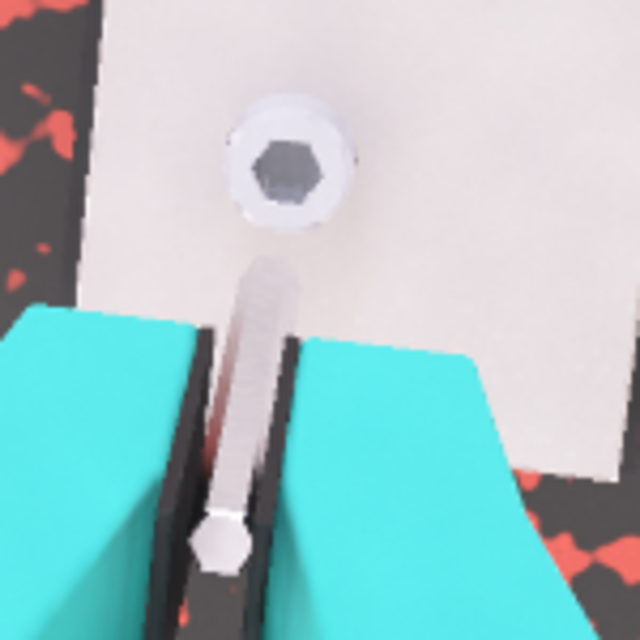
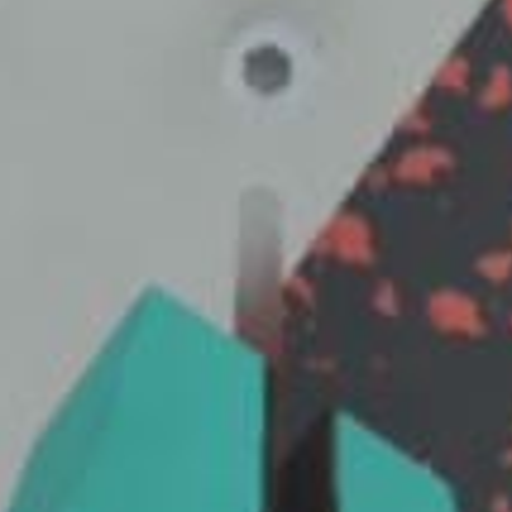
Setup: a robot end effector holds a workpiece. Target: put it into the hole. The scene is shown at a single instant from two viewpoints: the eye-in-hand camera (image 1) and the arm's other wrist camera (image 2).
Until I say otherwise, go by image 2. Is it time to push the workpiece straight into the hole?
Yes. It's lined up and straight, so slide it straight in.
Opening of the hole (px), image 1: (287, 172)
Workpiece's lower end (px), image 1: (270, 282)
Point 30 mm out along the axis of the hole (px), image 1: (255, 336)
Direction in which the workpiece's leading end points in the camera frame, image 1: [0.06, -0.24, 0.97]
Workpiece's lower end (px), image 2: (260, 206)
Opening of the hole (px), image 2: (267, 70)
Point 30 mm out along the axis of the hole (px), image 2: (260, 279)
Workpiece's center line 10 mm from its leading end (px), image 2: (258, 285)
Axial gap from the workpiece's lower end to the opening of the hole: 21.0 mm
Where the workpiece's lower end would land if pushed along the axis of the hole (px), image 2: (265, 68)
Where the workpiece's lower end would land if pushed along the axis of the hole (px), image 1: (290, 173)
